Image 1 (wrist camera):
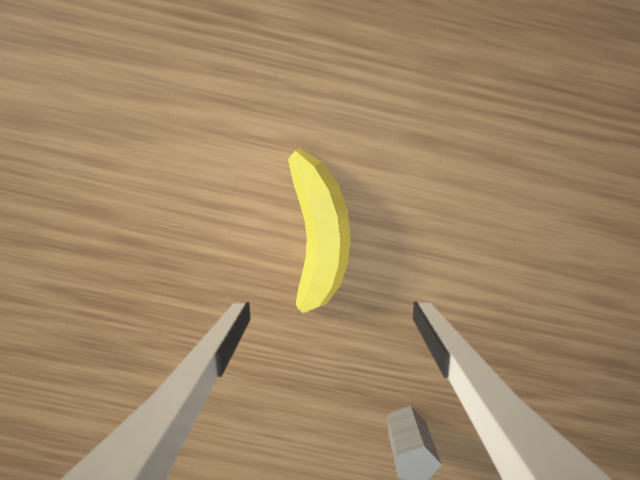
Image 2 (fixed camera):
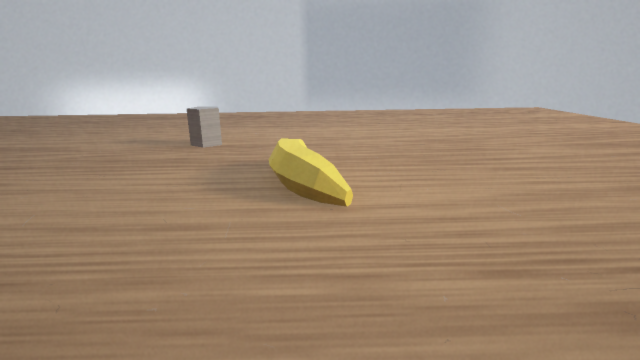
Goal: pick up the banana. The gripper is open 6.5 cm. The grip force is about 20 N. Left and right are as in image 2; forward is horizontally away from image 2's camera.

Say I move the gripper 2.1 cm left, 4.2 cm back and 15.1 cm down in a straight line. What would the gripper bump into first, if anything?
The banana
